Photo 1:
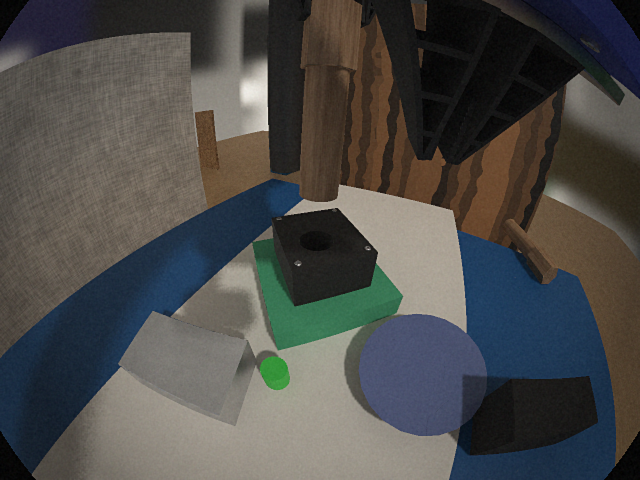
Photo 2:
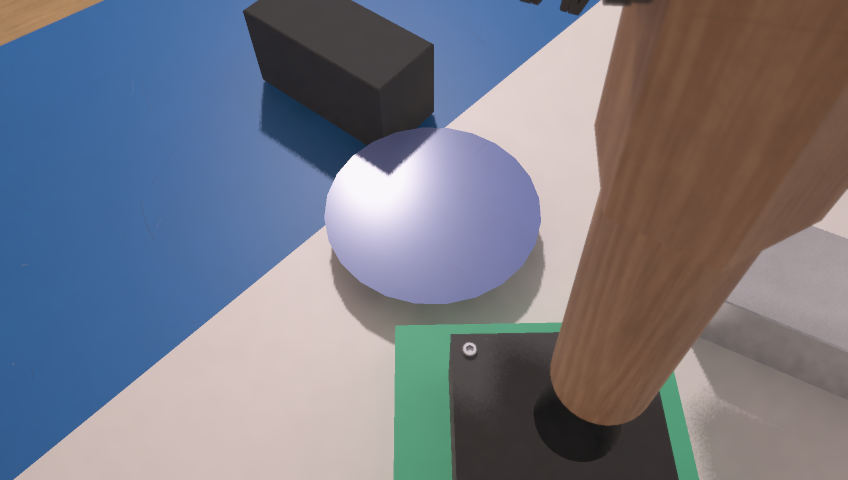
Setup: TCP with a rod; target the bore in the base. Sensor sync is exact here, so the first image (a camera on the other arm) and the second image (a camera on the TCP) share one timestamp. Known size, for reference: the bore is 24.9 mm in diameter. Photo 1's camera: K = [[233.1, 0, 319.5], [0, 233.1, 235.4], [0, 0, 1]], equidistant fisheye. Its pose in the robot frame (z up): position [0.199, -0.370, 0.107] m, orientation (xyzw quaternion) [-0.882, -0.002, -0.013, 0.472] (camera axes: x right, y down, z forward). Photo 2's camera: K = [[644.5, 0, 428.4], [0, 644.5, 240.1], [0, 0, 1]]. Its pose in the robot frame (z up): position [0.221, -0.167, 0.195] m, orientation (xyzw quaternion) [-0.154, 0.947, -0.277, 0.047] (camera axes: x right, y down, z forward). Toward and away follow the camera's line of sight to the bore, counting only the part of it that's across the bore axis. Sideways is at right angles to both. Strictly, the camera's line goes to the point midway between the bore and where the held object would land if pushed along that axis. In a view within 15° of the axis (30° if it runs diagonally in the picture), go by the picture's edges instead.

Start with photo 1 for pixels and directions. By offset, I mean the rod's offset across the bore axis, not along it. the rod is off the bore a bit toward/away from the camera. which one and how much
away, 1 mm
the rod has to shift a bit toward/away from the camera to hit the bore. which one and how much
toward, 1 mm
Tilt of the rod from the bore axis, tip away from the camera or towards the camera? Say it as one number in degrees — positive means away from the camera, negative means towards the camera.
-1
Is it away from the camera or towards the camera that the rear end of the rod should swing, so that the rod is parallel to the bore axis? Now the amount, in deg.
1 degree towards
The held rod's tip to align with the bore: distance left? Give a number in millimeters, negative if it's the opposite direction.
1
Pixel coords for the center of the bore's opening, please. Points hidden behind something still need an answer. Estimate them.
(316, 240)
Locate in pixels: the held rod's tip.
(318, 194)
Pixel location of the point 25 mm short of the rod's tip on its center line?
(321, 156)
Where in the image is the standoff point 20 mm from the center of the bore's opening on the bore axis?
(317, 215)
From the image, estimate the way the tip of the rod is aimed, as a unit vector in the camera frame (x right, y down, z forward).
[-0.07, 0.84, 0.54]
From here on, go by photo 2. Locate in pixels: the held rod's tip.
(602, 374)
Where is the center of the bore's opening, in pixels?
(577, 417)
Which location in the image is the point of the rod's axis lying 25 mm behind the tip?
(623, 330)
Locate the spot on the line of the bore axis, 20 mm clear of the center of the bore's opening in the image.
(591, 393)
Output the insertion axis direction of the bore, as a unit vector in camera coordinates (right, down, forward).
[0.00, 0.54, 0.84]
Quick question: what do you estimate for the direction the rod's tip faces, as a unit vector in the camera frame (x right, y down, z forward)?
[0.05, 0.54, 0.84]
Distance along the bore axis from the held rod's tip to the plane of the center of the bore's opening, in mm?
35 mm
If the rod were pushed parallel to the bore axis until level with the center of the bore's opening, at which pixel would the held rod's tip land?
(574, 419)
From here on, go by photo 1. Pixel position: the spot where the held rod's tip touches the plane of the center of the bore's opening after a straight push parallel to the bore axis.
(317, 239)
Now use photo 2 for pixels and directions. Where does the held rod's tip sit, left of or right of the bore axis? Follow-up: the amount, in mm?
0 mm
